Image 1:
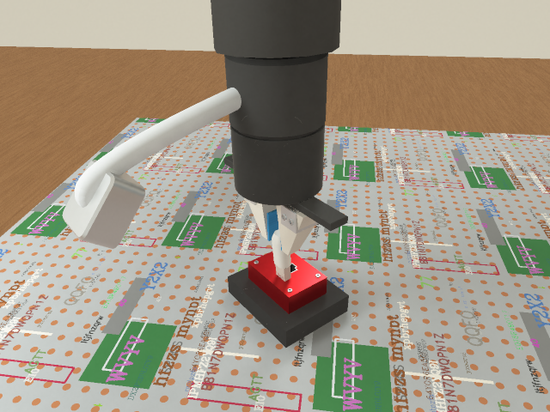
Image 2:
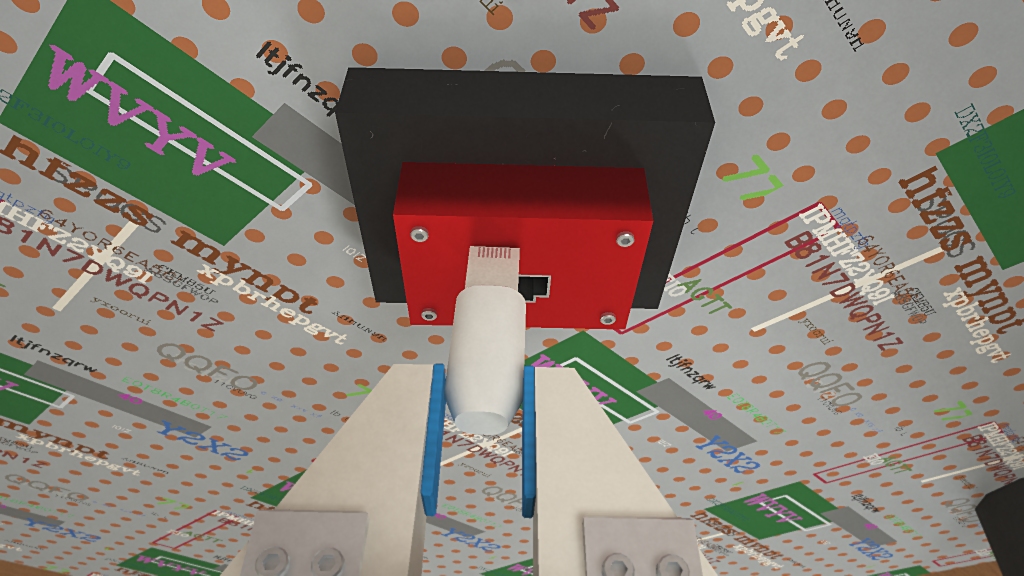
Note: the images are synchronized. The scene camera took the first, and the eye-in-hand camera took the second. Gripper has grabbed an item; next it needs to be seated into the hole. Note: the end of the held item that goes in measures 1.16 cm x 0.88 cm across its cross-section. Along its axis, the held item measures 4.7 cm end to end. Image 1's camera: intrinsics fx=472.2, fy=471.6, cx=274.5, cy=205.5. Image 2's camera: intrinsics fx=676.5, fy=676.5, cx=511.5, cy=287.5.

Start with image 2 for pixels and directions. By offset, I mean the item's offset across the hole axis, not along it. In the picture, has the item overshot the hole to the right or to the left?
It has overshot to the left.
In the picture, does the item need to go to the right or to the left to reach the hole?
It needs to go to the right.
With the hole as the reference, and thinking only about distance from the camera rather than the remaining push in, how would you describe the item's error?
Closer to the camera than the target
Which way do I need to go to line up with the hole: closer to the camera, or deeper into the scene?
Deeper into the scene.
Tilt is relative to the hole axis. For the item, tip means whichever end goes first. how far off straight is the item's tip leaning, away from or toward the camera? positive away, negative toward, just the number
+6°
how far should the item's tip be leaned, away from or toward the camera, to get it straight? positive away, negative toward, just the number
-6°
